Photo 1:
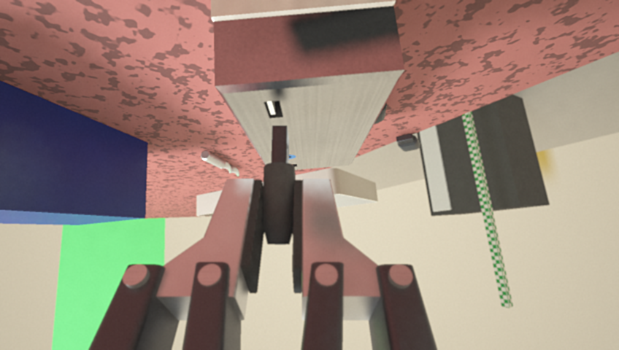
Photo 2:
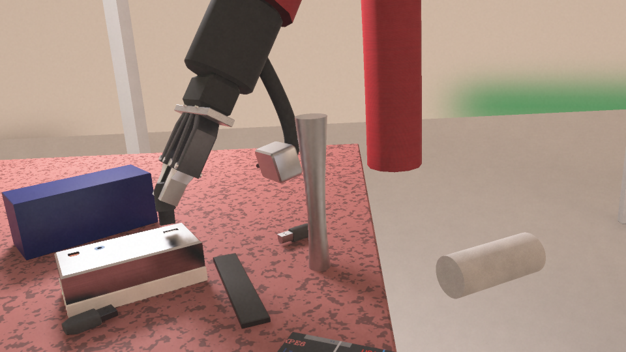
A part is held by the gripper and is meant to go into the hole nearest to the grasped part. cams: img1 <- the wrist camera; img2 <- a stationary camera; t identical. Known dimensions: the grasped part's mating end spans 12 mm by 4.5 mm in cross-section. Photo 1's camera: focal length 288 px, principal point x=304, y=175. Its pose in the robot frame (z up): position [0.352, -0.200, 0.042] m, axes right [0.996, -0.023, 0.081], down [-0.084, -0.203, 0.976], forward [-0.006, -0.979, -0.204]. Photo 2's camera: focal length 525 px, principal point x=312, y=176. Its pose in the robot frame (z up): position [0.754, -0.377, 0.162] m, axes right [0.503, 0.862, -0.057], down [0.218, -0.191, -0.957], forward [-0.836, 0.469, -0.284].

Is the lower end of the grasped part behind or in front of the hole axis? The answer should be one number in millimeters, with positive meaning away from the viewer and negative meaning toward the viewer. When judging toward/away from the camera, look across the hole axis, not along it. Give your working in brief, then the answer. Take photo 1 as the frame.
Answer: Photo 1: tip at x=281, y=132, hole at x=274, y=110
Photo 2: tip at x=167, y=223, hole at x=170, y=230
Let g be the gap along the axis, d the offset away from photo 1's camera, and s the offset to the right in photo 1
s ≈ 1.7 mm
In photo 1 it looks 7.1 mm out along the axis: 0.91 g + 0.42 d = 7.1
In photo 2 it looks -1.6 mm across the axis (right is positive): -0.99 d + 0.14 s = -1.6
Solving: g = 6.9 mm, d = 1.9 mm
Answer: 1.9
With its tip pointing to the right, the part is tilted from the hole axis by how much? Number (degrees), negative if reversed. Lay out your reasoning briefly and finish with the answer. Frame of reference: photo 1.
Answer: Tip at x=281, y=132
30 mm back along its center line: x=279, y=228
If it were straight, that would be at x=287, y=228
The difference has a component of 8.6 px to the left
At about 3.43 px/mm, that's 8.6 / 3.43 = 2.5 mm
Its rear end leans asin(2.5 / 30) = 5° that way, so its tip points to the right
Answer: 5
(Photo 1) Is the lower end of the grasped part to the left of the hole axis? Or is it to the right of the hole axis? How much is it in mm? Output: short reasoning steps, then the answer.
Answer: Tip at x=281, y=132, hole at x=274, y=110
Gap along the axis ≈ 7.0 mm
Pushed straight in, it lands at x=279, y=112
Its miss has a component of 5.4 px to the right
Scale that way ≈ 3.16 px/mm
Offset = 5.4 / 3.16 = 1.7 mm
Answer: 1.7 mm right
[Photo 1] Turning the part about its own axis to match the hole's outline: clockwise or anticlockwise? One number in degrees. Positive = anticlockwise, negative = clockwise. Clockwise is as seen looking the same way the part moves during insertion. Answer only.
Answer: 1
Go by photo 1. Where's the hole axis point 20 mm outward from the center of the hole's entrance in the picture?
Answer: x=278, y=171
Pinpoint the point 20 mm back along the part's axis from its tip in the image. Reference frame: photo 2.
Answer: x=164, y=200
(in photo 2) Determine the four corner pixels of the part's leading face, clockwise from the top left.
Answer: x=159, y=224, x=174, y=222, x=175, y=223, x=160, y=225
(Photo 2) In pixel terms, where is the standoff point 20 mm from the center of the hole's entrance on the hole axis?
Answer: x=167, y=207
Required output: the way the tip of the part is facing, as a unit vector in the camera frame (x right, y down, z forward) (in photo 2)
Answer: [0.05, 0.98, 0.19]
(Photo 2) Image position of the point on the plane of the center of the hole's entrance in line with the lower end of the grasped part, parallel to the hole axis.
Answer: x=168, y=231
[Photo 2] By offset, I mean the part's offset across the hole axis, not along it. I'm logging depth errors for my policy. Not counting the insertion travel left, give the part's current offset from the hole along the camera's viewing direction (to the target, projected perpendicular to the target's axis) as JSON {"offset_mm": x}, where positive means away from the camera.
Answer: {"offset_mm": -1.9}
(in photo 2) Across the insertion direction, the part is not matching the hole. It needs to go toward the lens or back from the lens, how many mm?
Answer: Back from the lens, 1.9 mm.
